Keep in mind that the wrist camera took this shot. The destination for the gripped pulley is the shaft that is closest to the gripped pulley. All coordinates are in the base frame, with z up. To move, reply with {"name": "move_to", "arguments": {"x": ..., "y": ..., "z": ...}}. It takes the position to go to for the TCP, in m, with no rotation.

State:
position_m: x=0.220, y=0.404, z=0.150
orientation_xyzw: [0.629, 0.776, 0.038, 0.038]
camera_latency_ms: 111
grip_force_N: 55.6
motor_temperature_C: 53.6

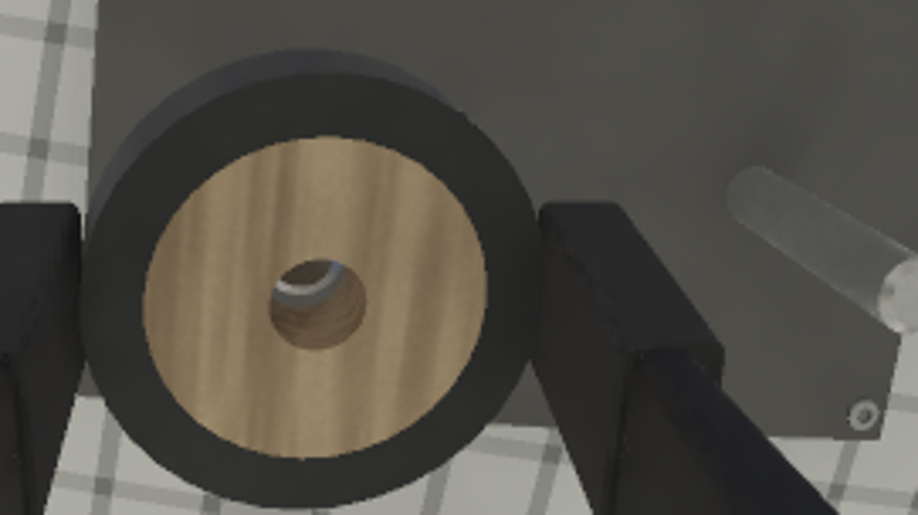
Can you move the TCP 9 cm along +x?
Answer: {"name": "move_to", "arguments": {"x": 0.310, "y": 0.404, "z": 0.150}}
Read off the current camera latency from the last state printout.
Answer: 111 ms
